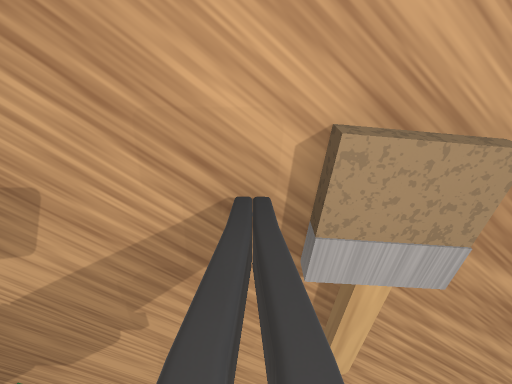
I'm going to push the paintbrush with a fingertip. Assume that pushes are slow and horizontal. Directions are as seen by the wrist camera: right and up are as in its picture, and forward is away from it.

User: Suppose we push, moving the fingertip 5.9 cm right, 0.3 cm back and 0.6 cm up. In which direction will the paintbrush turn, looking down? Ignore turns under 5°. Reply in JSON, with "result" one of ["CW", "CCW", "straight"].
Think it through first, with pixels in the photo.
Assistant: The push goes from [252, 218] to [389, 204].
In the photo, it goes mostly right.
The center of mass is at [377, 257].
The push's line passes above the center of mass.
Pushing right, above the center of mass, turns it clockwise.
Answer: {"result": "CW"}
